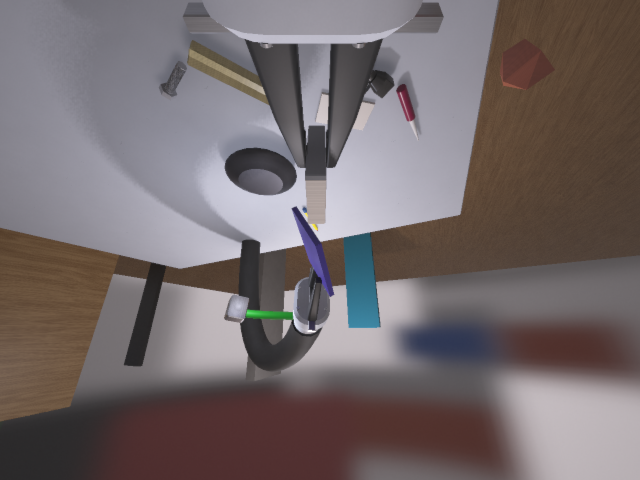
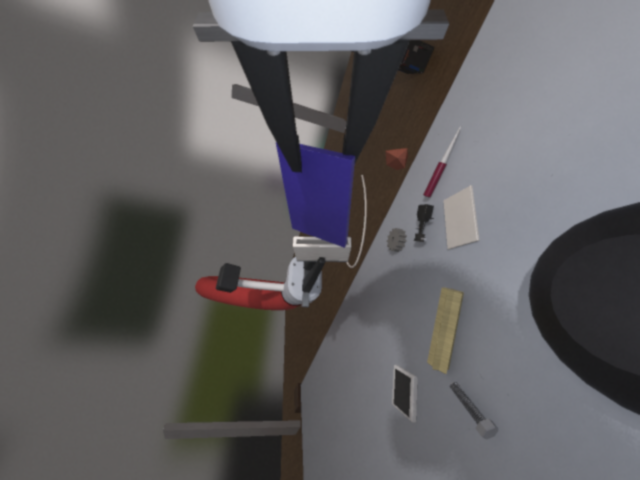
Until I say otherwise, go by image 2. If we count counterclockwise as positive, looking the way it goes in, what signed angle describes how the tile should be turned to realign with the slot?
26°
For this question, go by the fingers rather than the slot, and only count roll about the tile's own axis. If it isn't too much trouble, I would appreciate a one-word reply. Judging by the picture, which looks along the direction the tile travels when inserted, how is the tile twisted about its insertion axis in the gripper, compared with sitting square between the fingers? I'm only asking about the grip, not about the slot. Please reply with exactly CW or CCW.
CW
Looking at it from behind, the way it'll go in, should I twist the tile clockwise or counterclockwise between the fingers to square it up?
counterclockwise
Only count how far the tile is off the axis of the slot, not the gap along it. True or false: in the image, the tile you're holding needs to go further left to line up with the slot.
False
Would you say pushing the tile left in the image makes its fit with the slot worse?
Yes
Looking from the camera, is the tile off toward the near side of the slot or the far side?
Near side
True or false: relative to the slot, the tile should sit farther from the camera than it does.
True
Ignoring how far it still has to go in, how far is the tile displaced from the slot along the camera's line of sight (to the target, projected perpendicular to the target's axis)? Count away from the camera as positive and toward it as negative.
-12 mm
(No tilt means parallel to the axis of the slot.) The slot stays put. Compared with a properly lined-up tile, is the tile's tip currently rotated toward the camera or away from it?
The tip is rotated 10° toward the camera.
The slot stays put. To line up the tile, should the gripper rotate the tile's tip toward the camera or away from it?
Rotate the tip 10° away from the camera.
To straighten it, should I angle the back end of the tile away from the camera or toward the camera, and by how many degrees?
Toward the camera, 10 degrees
